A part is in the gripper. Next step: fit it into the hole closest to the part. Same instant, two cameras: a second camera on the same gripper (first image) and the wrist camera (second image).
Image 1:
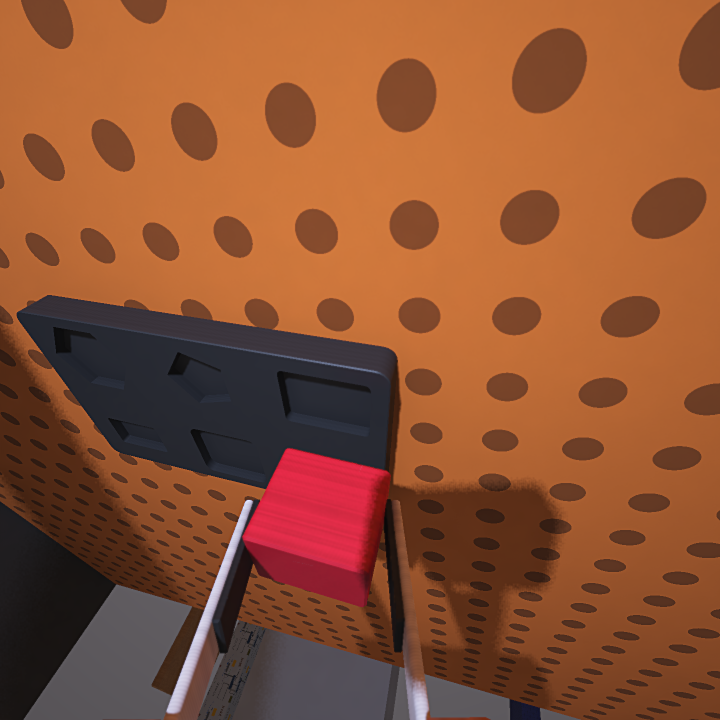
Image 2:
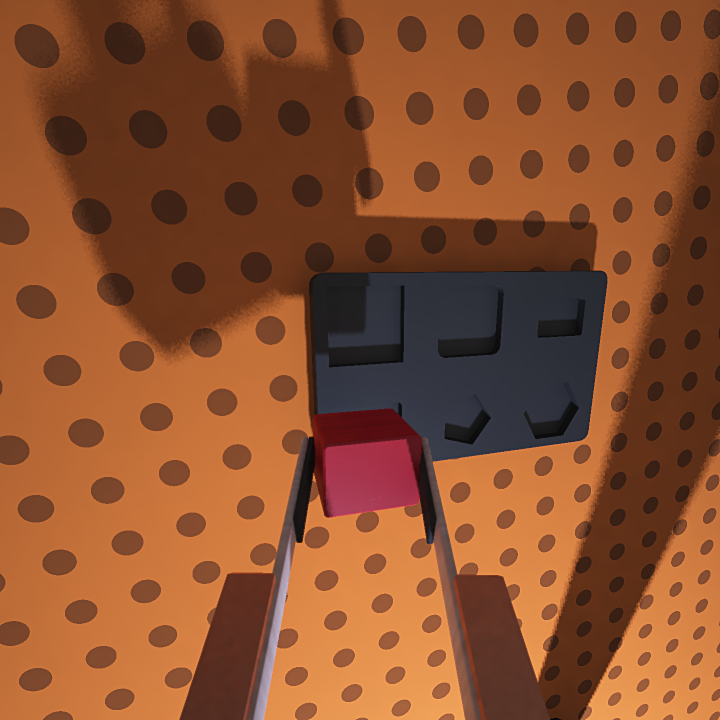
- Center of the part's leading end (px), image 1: (338, 481)
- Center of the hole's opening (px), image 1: (324, 405)
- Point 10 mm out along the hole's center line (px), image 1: (316, 423)
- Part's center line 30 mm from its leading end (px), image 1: (309, 566)
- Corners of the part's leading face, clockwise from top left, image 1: (288, 447), (389, 471), (384, 512), (295, 489)
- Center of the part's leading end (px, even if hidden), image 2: (354, 441)
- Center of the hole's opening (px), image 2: (367, 432)
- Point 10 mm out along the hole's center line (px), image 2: (373, 439)
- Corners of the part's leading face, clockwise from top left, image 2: (314, 415), (392, 409), (390, 464), (315, 473)
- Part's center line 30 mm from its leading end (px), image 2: (372, 473)
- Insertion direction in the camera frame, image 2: [-0.24, -0.20, 0.95]
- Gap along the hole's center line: 27.3 mm
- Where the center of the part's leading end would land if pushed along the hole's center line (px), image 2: (342, 419)
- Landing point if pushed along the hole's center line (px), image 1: (357, 425)
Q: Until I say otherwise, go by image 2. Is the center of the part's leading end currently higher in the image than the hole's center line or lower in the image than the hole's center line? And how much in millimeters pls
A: Higher, 8.4 mm
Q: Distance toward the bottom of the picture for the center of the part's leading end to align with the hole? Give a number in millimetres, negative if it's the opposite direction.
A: 8.4
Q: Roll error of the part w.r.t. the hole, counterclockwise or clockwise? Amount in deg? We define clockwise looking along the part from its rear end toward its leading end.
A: Clockwise, 1 degree
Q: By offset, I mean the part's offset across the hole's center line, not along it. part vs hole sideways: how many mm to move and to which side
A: 14.1 mm, right
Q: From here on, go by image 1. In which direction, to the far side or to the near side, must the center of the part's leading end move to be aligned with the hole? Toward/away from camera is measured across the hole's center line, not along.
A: Near side
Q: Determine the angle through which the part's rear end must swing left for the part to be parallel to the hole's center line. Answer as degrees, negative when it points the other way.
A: 0
